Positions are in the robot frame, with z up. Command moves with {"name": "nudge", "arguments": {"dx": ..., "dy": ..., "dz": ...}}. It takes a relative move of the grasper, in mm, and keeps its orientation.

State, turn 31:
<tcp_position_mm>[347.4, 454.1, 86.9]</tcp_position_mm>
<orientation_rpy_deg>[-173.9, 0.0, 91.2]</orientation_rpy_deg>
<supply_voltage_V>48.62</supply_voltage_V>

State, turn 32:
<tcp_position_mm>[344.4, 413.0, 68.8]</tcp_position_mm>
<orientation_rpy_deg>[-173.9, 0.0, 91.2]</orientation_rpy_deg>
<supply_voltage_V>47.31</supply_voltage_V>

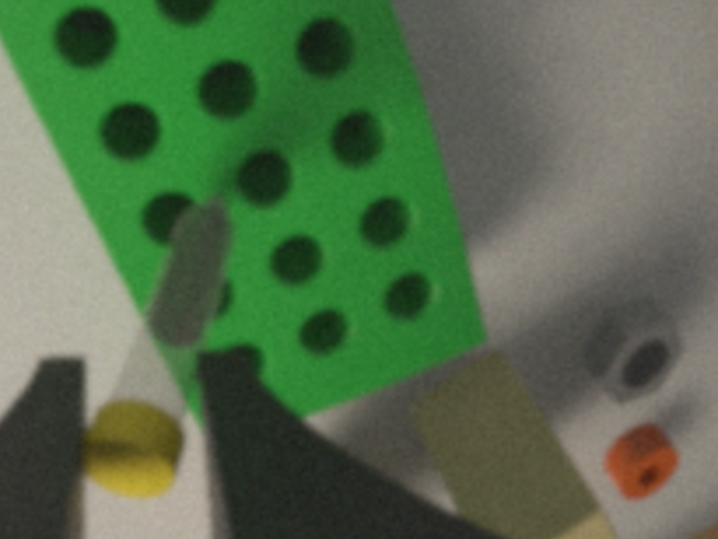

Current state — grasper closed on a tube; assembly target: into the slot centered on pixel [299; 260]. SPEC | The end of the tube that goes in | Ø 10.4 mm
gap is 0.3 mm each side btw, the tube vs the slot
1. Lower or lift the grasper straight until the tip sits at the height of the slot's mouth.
{"name": "nudge", "arguments": {"dx": 0.0, "dy": 0.0, "dz": -0.6}}
